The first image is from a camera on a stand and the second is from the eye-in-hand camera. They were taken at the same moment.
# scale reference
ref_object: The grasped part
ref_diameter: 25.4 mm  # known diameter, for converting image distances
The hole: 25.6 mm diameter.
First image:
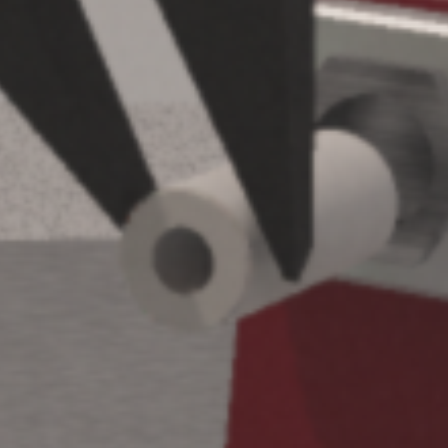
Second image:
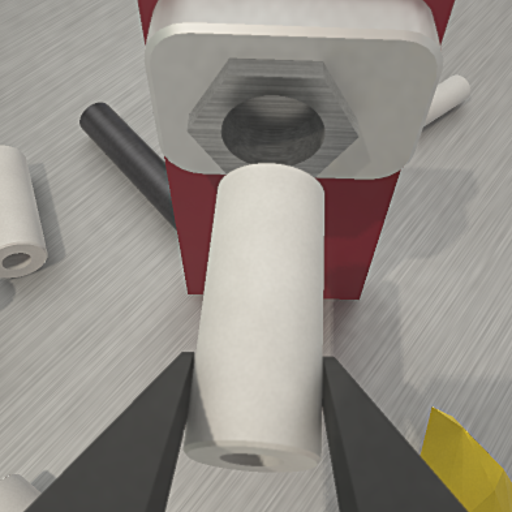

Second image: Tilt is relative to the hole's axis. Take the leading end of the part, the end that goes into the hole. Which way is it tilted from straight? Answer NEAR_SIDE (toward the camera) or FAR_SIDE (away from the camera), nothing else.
NEAR_SIDE
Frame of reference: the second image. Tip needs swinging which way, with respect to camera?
Away from the camera.
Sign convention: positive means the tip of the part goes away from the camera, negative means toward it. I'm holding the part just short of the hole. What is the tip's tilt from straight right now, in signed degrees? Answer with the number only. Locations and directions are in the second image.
-3
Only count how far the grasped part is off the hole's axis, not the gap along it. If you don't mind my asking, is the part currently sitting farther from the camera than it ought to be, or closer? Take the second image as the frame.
farther
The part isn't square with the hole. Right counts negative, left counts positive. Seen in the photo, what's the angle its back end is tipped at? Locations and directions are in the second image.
2°
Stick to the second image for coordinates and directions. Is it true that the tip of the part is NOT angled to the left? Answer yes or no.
yes
